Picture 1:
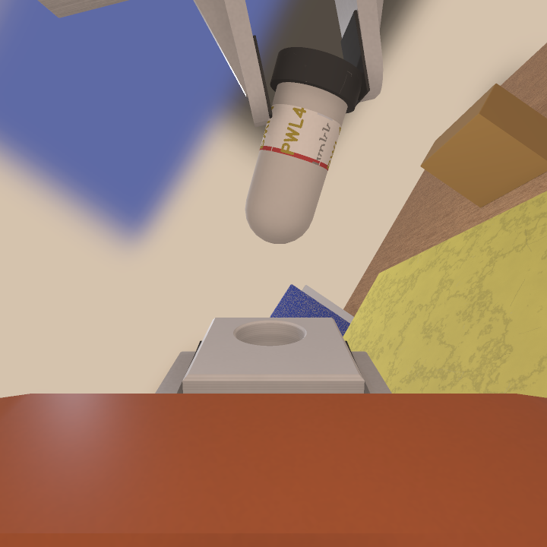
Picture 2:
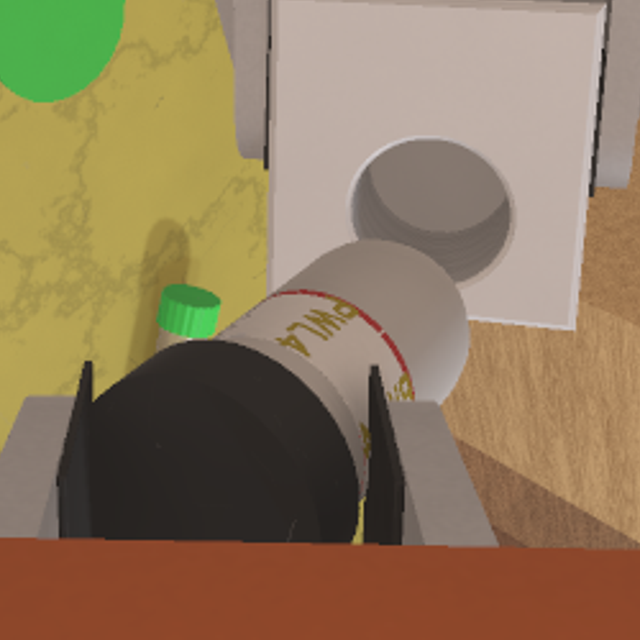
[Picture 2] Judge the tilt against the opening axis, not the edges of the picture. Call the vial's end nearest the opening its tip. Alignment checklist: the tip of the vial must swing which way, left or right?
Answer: left
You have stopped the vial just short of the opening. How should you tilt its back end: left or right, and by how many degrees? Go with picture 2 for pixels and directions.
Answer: Right, 16°
